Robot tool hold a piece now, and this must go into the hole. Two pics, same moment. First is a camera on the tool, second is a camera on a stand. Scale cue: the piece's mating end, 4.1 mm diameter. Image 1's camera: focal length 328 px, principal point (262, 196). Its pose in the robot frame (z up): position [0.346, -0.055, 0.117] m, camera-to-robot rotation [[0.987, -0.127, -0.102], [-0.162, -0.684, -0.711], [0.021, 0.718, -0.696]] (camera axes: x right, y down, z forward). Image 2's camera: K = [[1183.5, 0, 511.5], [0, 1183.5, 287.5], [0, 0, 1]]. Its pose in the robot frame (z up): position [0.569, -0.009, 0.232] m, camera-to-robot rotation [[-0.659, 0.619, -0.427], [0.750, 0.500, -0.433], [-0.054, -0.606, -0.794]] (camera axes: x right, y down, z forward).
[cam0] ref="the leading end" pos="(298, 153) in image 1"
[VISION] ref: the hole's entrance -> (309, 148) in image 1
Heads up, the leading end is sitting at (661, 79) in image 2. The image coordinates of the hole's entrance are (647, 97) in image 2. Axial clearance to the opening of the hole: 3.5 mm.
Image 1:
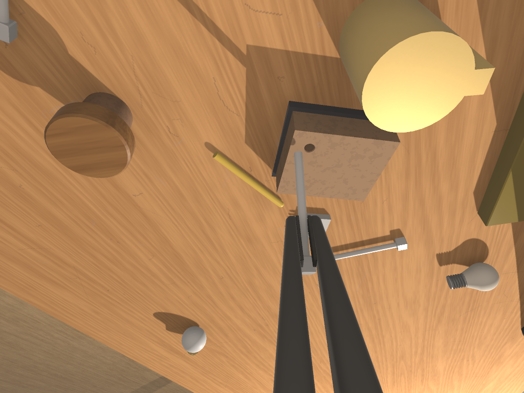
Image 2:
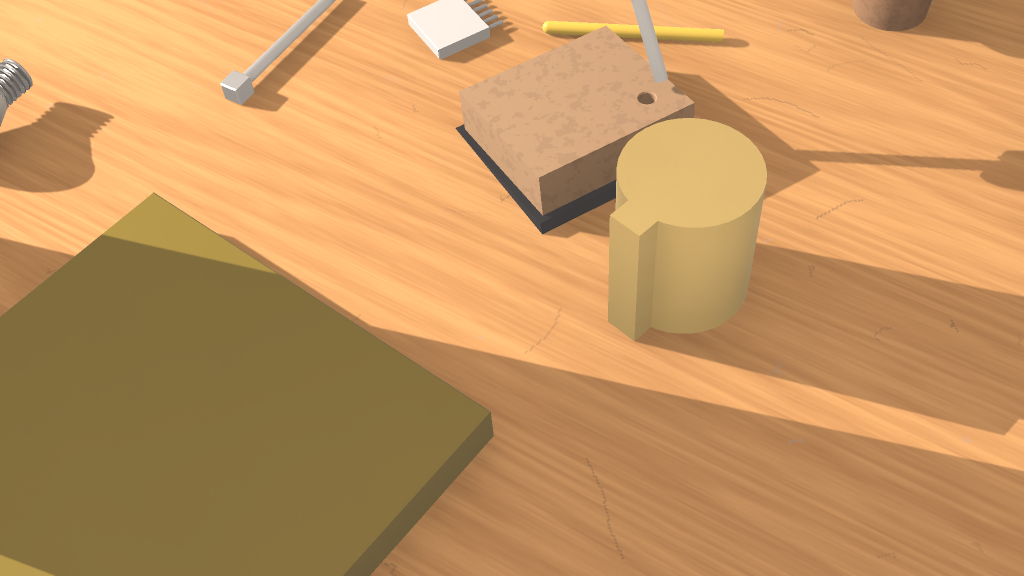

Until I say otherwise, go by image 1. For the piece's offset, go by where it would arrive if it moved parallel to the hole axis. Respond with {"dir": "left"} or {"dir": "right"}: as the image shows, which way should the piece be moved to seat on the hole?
{"dir": "right"}
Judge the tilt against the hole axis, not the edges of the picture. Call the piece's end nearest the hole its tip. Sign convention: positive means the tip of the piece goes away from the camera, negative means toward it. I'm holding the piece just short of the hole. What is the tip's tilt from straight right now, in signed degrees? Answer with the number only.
-20
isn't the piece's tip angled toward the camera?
yes
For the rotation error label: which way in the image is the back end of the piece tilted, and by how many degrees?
Left, 3°
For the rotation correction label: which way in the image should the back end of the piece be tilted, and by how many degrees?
Right, 3°
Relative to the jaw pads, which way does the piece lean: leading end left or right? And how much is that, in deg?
left, 1°
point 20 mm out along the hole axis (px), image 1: (313, 176)
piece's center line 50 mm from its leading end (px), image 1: (305, 252)
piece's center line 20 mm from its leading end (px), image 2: (643, 18)
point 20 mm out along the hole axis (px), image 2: (646, 43)
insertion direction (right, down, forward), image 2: [0.09, 0.66, 0.75]
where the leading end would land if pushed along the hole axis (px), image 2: (661, 88)
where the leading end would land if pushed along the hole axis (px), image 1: (297, 148)
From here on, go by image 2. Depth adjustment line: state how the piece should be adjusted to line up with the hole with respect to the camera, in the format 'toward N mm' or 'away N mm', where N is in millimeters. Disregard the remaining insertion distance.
toward 4.2 mm
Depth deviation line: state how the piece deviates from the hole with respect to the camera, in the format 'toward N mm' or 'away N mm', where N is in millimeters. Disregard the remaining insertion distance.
away 4.2 mm
